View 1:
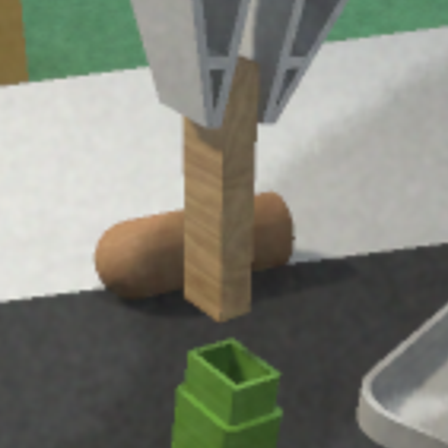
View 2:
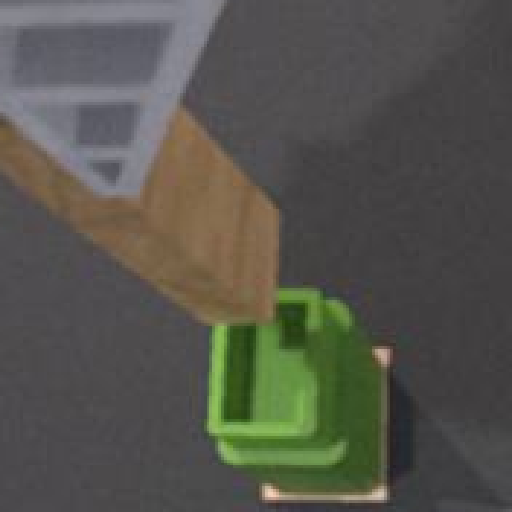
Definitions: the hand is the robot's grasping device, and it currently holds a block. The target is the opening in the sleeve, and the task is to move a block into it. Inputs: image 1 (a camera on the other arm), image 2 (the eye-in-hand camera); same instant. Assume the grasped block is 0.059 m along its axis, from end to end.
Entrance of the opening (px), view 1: (234, 363)
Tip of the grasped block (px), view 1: (217, 304)
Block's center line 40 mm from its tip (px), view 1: (219, 148)
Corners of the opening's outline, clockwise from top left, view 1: (195, 352), (231, 342), (273, 373), (236, 385)
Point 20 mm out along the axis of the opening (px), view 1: (243, 291)
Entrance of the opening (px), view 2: (264, 361)
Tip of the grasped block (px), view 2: (244, 268)
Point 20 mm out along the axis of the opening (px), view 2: (223, 320)
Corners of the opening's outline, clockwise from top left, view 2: (228, 301), (308, 300), (303, 423), (220, 423)
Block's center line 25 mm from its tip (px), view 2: (163, 196)
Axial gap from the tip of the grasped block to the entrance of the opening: 12.2 mm
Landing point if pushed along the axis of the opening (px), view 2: (267, 297)
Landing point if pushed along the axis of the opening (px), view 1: (212, 346)

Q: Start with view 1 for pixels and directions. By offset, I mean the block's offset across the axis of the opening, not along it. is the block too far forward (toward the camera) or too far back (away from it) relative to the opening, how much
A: too far back, 7.0 mm

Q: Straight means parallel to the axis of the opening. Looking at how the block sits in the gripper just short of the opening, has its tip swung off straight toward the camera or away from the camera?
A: Its tip has swung 4° away from the camera.

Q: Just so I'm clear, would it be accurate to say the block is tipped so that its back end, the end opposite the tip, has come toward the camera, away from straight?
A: Yes

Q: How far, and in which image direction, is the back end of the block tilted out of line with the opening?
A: 5° to the left

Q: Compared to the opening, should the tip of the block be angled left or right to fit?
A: Left.

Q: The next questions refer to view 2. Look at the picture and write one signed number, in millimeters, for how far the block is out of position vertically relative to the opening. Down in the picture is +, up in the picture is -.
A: -9.2 mm
